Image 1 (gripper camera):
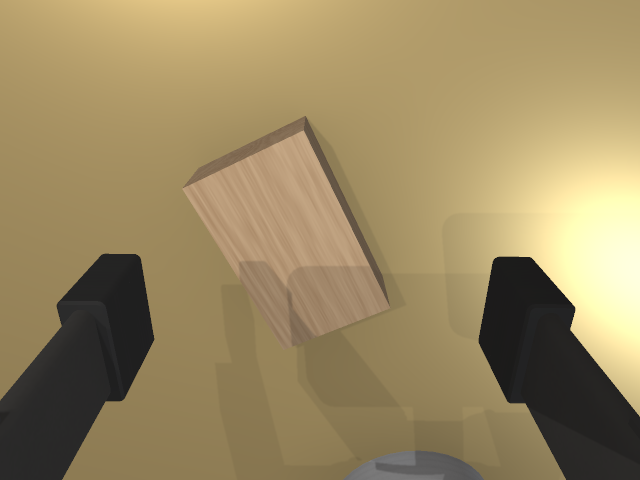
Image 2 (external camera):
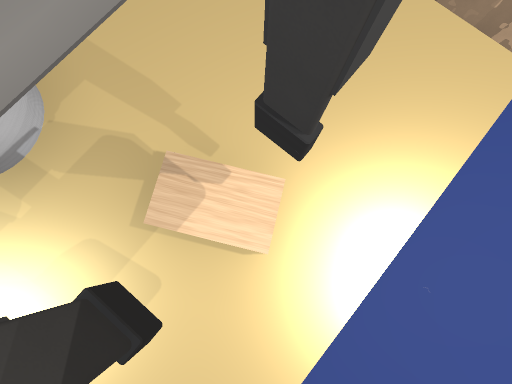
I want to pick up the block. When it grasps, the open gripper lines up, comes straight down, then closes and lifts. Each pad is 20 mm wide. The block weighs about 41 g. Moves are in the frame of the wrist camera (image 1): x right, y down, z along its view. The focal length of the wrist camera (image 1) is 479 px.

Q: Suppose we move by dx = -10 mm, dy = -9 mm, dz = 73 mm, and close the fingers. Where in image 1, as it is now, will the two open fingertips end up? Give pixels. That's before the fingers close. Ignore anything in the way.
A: (192, 251) and (391, 252)

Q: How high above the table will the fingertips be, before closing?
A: 6 mm

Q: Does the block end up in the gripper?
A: Yes.
